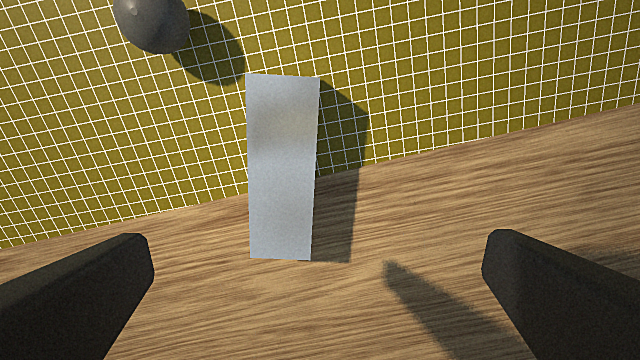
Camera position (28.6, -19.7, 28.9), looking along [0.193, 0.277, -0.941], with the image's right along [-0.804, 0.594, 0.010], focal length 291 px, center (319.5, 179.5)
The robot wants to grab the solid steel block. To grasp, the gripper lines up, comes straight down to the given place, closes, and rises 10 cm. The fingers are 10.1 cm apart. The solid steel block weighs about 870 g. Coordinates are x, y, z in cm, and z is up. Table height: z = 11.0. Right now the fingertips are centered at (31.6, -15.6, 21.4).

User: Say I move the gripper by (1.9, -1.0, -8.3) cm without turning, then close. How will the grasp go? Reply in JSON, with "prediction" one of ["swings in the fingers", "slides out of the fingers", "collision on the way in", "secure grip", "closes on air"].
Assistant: {"prediction": "secure grip"}
